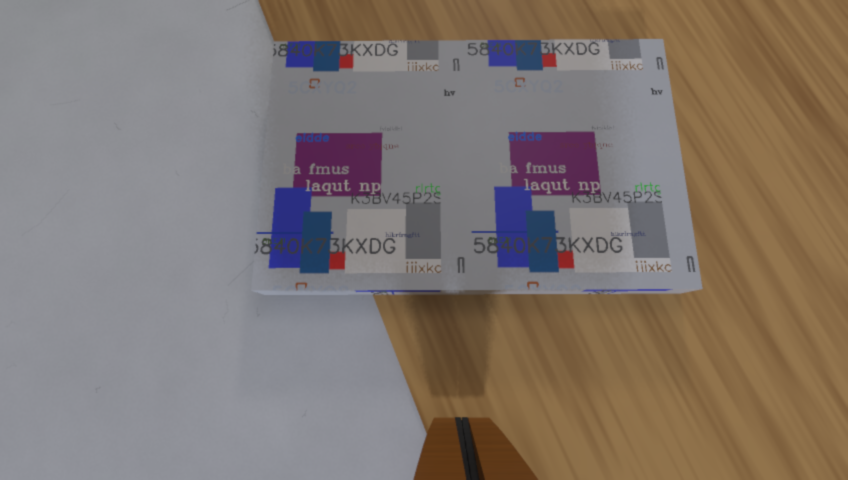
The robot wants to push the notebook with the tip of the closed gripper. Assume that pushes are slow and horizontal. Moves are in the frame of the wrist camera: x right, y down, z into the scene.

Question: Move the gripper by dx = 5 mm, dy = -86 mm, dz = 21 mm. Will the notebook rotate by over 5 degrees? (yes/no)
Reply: no
